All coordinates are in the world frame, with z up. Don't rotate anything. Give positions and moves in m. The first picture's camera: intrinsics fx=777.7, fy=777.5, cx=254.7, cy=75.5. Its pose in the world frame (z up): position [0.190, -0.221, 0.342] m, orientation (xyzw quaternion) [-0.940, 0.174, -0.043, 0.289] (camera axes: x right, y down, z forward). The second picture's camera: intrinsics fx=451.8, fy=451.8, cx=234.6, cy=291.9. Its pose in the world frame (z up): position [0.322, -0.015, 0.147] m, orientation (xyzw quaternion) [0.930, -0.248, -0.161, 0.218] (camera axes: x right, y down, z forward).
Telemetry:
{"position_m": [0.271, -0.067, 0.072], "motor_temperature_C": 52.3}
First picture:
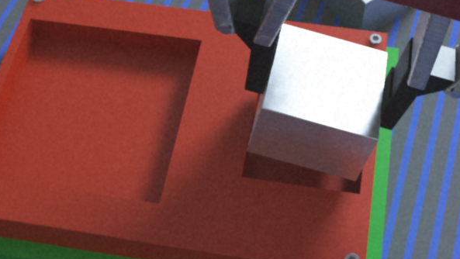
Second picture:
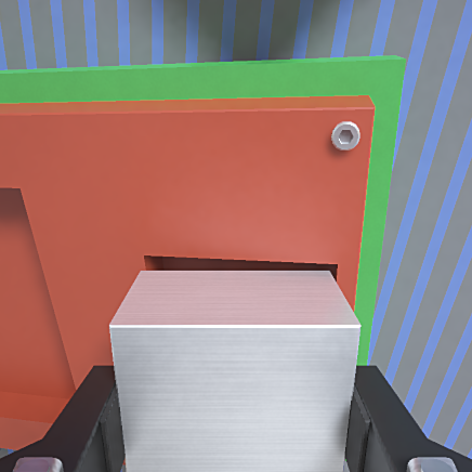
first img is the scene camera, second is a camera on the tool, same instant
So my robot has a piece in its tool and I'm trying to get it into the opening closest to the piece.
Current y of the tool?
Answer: -0.067

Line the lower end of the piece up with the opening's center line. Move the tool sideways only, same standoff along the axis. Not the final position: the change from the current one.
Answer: [-0.001, -0.001, 0.000]
